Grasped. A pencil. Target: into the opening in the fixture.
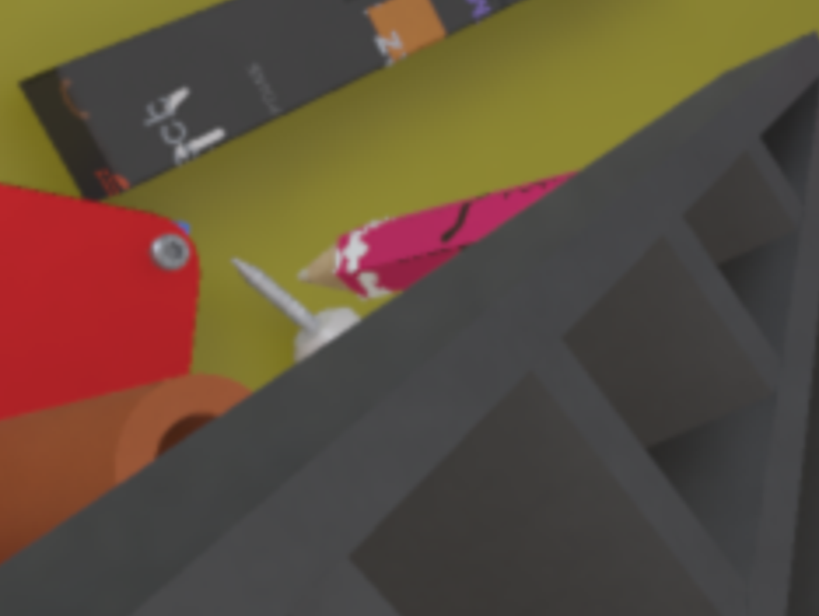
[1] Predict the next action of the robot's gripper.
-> Tilt the pencil's back end 2 degrees towards the camera, pivoting on its leading end. Move the pencil 16 mm down in the image and 2 mm away from the camera. Then guide it straight in.
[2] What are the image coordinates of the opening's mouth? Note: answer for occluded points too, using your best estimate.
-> (202, 461)
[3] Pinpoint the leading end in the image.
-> (301, 277)
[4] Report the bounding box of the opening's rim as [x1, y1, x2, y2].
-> [156, 413, 246, 509]
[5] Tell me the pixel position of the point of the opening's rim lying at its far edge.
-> (245, 449)
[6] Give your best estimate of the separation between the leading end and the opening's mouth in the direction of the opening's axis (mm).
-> 25
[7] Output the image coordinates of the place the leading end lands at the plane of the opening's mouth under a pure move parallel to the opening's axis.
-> (155, 317)
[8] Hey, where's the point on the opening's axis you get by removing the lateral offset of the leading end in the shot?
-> (351, 431)
